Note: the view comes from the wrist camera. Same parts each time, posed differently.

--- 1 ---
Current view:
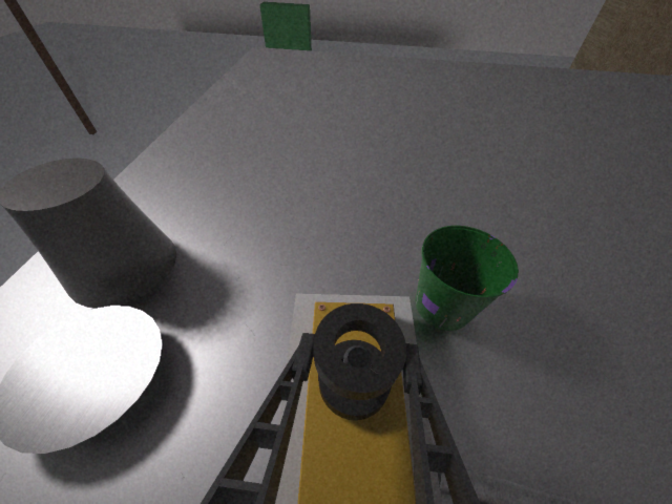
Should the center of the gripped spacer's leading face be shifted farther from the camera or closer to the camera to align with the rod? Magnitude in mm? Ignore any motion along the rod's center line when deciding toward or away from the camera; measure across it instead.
Farther, 2 mm

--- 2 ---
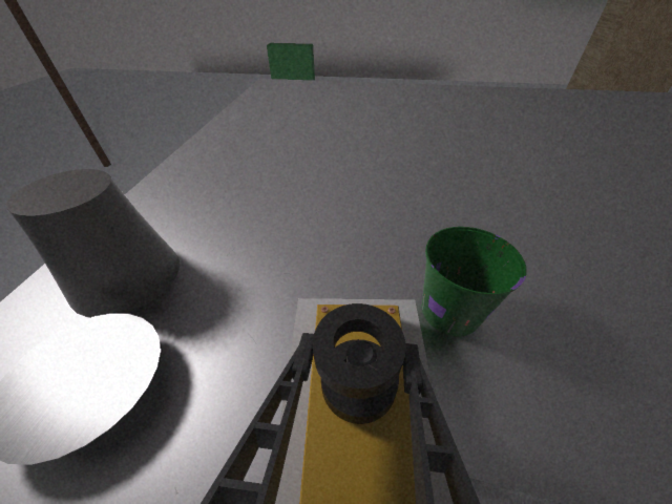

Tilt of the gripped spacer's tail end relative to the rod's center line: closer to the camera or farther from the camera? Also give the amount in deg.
0°

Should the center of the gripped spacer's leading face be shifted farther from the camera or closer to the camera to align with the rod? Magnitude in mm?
Farther, 1 mm

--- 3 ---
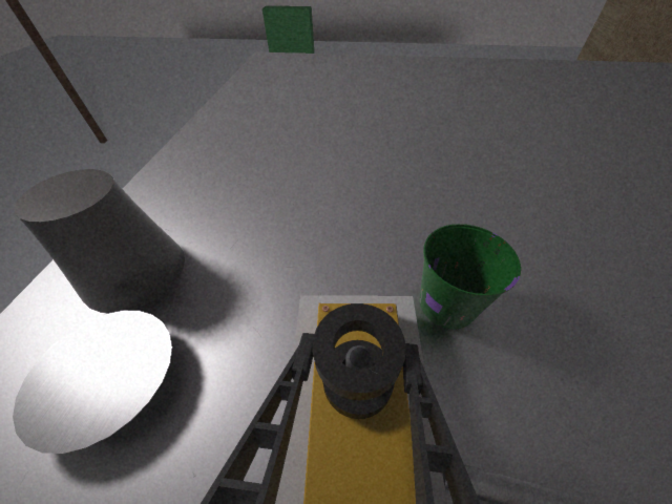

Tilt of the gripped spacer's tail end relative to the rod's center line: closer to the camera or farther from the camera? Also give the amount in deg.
0°

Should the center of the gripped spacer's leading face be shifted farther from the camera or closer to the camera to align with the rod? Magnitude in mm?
Farther, 3 mm

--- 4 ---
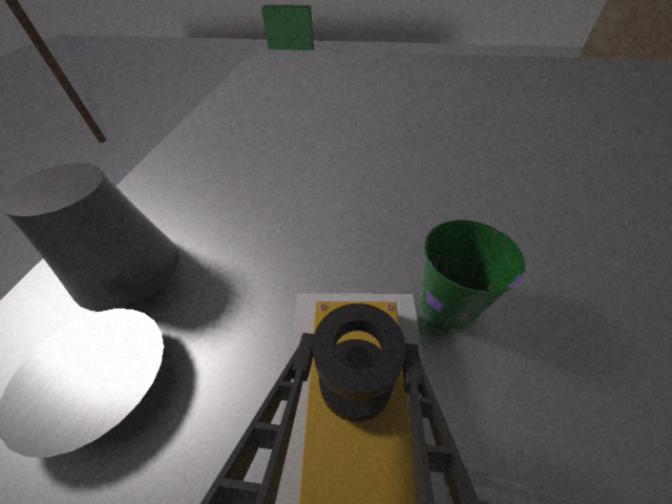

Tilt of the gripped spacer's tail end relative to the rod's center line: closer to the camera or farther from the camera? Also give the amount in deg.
0°

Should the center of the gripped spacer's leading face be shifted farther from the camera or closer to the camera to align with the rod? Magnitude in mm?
0 mm

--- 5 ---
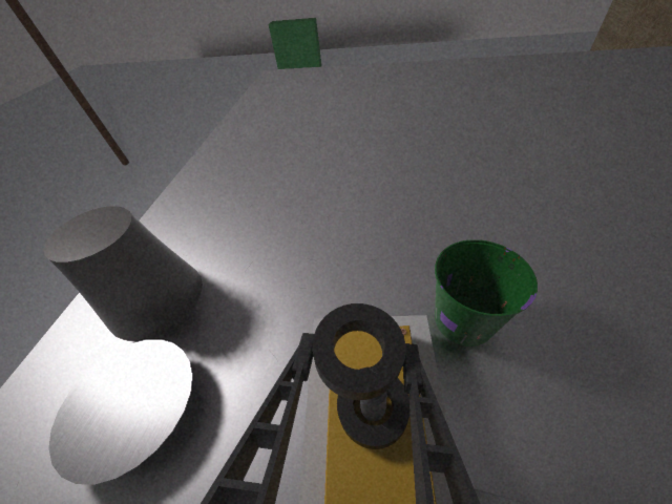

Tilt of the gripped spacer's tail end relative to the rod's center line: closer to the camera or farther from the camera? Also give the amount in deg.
Closer, 1°

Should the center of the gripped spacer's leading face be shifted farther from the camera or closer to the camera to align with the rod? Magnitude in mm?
Closer, 10 mm
